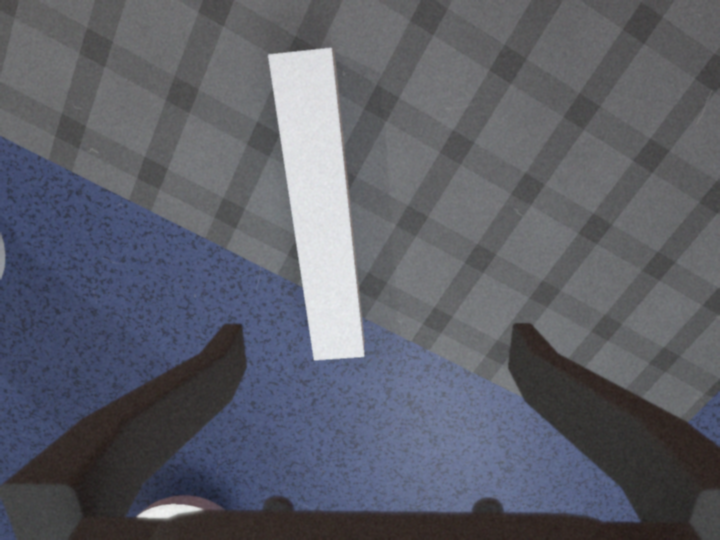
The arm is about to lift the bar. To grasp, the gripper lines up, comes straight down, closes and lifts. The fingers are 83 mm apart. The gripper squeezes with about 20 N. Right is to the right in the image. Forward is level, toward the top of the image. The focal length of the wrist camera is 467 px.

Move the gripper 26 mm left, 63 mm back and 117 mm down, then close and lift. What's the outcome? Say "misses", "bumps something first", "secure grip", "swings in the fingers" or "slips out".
secure grip
